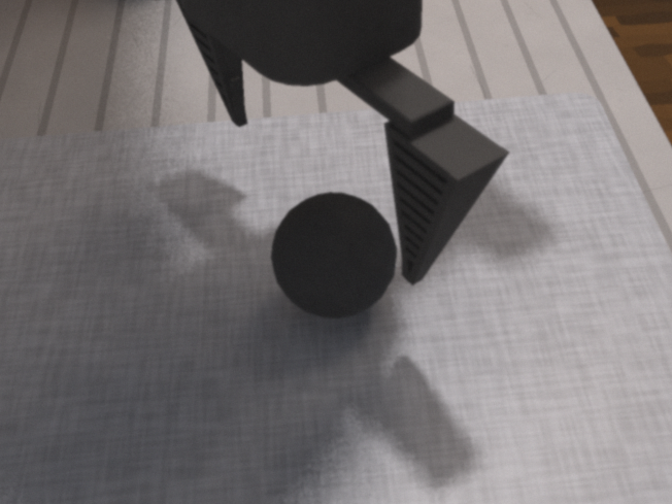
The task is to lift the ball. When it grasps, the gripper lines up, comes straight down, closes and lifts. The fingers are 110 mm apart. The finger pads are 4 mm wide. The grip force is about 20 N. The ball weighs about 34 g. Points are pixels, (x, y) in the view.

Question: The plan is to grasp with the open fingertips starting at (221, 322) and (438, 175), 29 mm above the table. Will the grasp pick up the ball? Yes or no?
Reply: Yes
